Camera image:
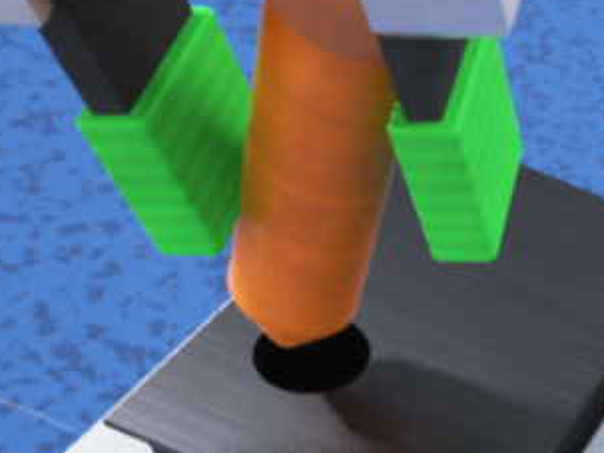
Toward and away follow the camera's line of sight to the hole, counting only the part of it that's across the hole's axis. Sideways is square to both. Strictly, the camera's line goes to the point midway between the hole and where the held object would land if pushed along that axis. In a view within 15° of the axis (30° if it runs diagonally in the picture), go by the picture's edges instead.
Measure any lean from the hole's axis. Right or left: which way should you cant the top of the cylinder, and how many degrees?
Left, 17 degrees

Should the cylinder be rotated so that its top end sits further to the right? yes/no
no

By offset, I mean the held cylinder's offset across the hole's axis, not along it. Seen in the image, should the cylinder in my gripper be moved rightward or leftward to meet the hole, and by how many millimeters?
Rightward, 3.2 mm

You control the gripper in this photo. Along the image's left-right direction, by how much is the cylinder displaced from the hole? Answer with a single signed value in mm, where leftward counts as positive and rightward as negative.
+3.2 mm

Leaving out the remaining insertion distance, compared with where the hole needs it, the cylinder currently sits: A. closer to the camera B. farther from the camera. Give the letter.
A

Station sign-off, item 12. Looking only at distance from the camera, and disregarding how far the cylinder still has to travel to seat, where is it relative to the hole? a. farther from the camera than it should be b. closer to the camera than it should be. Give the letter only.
b
